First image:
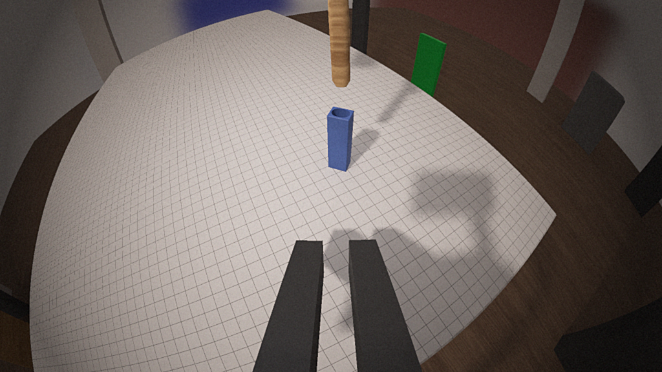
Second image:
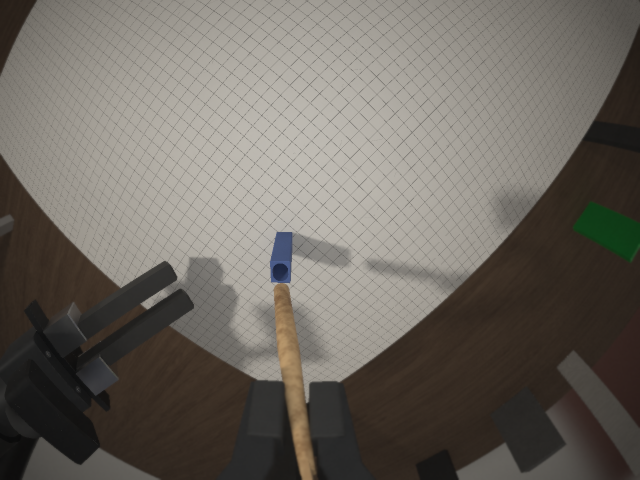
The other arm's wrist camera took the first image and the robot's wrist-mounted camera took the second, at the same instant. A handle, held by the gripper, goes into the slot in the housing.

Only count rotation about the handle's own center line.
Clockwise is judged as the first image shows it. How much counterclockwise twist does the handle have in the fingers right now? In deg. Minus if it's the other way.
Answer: 6.9

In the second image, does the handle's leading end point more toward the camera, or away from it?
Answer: Away

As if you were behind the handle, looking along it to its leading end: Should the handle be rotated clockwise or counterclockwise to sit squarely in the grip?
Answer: Clockwise

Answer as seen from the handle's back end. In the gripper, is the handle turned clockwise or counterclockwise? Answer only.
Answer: Counterclockwise

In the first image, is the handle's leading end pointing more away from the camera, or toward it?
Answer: Away
